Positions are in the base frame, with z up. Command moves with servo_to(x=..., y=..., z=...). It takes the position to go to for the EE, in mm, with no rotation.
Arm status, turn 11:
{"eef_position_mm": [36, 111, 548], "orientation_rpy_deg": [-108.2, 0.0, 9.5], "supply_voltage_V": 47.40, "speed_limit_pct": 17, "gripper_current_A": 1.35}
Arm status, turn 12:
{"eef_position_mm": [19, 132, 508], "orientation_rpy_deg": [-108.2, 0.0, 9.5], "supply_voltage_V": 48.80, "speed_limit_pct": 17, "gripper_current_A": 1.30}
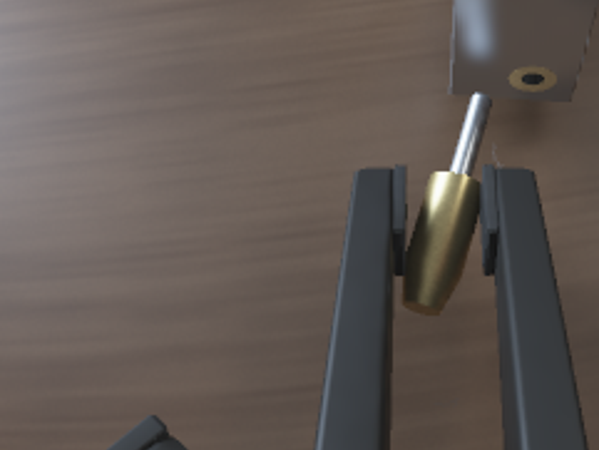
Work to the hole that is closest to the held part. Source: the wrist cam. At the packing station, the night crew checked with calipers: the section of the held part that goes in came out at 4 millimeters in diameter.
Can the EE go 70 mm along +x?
servo_to(x=89, y=132, z=508)

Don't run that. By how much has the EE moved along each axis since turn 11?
[-17, 21, -40]
